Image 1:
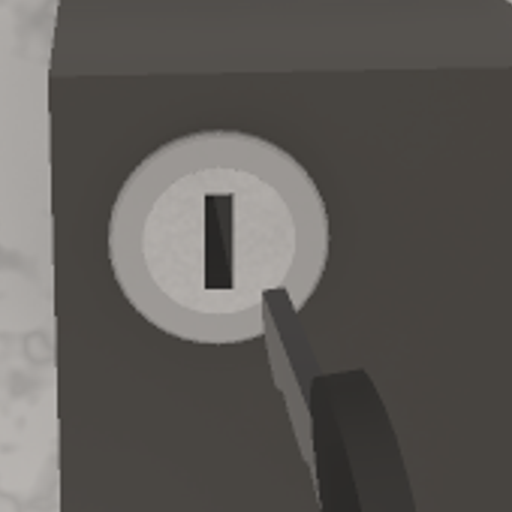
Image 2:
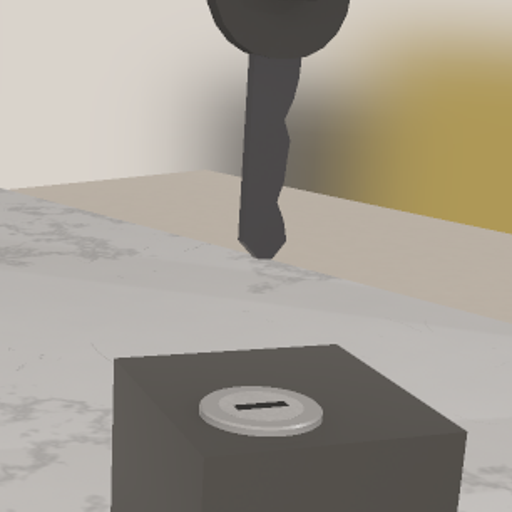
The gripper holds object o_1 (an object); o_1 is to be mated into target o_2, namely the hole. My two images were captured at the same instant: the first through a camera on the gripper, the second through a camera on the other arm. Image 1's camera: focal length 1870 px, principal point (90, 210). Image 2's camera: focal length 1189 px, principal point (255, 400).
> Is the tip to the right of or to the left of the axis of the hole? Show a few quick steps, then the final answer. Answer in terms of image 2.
Tip at (262, 258), hole at (261, 405)
Gap along the axis ≈ 25.5 mm
Pushed straight in, it lands at (253, 399)
Its miss has a component of 7.9 px left
Scale that way ≈ 5.68 px/mm
Offset = 7.9 / 5.68 = 1.4 mm
Answer: left
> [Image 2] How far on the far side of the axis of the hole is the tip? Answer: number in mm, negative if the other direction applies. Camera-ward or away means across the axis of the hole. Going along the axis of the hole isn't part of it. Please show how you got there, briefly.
Image 2: tip at (262, 258), hole at (261, 405)
Image 1: tip at (275, 326), hole at (219, 241)
Let g be the gap along the axis, d the offset away from image 2's camera, and s the offset to the right in image 2
s ≈ -1.4 mm
In image 2 it looks 25.0 mm out along the axis: 0.94 g + 0.34 d = 25.0
In image 1 it looks 3.2 mm across the axis (right is positive): 0.83 d - 0.56 s = 3.2
Solving: g = 25.5 mm, d = 2.9 mm
Answer: 2.9
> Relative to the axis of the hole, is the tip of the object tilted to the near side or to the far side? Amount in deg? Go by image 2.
near side, 3°
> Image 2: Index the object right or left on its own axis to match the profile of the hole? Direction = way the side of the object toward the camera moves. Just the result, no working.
left
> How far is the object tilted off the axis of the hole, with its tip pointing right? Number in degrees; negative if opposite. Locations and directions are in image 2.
0
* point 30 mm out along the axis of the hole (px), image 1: (240, 346)
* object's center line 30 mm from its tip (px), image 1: (334, 478)
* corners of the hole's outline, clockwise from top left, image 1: (204, 193), (233, 193), (233, 288), (205, 289)
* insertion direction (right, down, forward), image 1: [0.01, -0.27, 0.96]
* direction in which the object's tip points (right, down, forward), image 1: [-0.04, -0.29, 0.95]
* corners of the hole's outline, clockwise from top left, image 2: (232, 405), (283, 401), (289, 406), (238, 410)
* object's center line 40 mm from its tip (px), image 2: (278, 10)
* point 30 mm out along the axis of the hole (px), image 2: (272, 235)
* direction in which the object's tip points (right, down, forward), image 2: [-0.06, 0.96, 0.28]
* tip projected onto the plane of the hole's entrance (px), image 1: (252, 239)
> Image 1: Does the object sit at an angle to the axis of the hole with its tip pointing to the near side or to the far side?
near side
